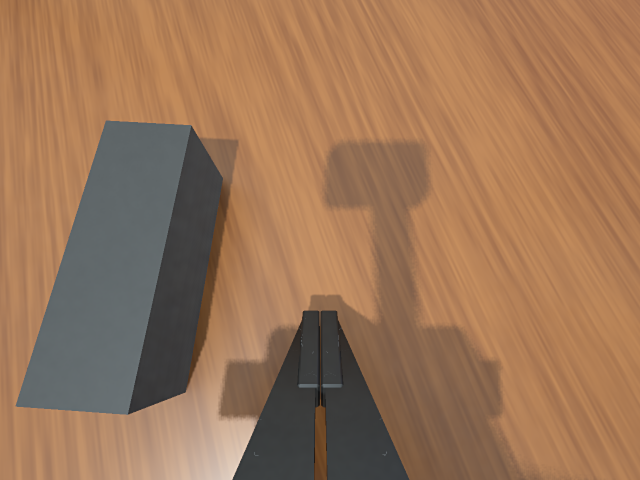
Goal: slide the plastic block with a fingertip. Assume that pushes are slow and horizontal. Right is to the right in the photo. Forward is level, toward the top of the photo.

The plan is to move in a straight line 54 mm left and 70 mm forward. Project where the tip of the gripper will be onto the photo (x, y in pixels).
(183, 136)

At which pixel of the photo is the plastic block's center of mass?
(147, 261)

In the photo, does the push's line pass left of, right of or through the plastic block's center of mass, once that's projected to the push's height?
Right of it

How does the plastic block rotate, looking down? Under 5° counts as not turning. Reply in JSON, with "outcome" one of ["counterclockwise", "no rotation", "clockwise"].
{"outcome": "counterclockwise"}

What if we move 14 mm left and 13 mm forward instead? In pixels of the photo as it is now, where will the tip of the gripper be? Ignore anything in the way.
(279, 280)

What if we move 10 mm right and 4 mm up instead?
(350, 318)
